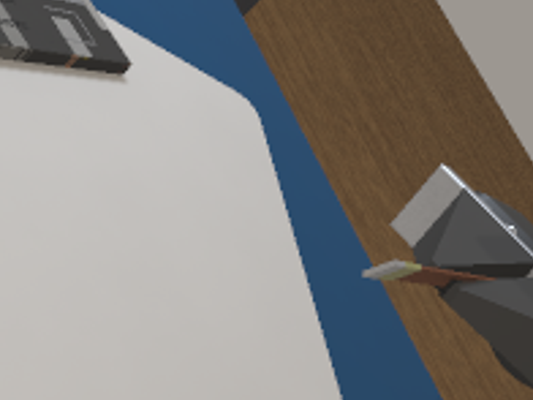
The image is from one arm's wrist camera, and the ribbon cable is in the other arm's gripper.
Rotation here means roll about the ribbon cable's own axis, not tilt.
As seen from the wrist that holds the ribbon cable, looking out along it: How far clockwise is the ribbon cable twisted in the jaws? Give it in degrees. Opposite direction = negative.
-30

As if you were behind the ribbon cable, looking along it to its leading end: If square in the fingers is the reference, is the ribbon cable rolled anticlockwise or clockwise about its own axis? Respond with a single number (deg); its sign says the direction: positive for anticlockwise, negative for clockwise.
30

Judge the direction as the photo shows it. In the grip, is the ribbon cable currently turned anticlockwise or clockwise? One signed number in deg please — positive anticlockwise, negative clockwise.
-30

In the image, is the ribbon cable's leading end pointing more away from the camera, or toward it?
toward

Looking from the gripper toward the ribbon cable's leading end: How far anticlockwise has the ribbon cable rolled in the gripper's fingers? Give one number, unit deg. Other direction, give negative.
30
